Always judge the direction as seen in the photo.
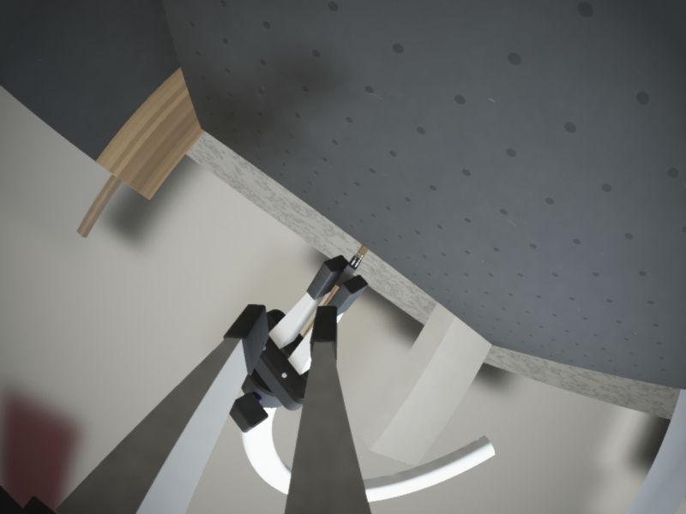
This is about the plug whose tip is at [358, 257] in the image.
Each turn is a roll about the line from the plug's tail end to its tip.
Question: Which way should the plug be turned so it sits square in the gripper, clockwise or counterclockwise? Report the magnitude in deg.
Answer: Clockwise, 22°
